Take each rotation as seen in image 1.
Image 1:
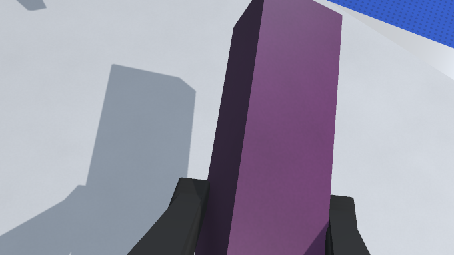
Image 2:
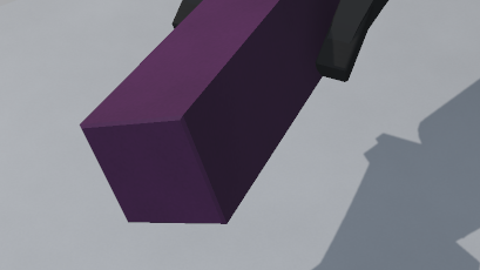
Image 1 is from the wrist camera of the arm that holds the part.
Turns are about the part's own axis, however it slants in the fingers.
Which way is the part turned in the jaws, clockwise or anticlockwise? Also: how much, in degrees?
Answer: clockwise, 23.6°
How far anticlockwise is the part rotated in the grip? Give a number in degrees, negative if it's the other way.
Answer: -23.6
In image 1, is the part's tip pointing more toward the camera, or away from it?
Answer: away
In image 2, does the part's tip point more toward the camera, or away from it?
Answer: toward
